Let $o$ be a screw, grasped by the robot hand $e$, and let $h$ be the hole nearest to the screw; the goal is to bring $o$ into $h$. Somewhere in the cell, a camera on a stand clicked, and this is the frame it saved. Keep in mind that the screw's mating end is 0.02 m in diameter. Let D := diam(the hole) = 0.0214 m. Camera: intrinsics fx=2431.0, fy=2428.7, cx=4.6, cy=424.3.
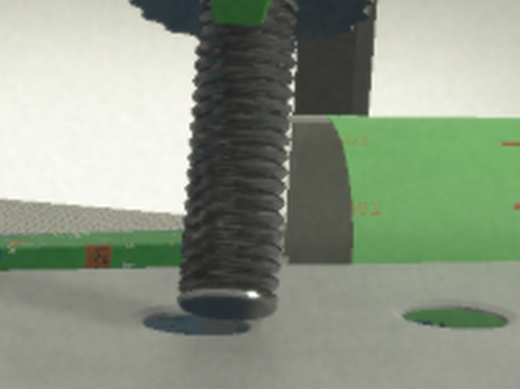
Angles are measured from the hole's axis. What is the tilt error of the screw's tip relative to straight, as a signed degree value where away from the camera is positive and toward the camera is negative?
-28°

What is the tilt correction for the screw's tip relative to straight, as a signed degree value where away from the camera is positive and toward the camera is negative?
+28°

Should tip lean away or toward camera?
away

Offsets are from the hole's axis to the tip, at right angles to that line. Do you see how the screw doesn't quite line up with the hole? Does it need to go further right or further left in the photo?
It needs to go further left.

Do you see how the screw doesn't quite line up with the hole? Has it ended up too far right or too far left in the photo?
It's ended up too far right.

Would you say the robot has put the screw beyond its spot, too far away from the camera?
No

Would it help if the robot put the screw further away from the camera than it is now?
Yes

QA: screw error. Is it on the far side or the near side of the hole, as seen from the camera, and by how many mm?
Near side, 7.6 mm
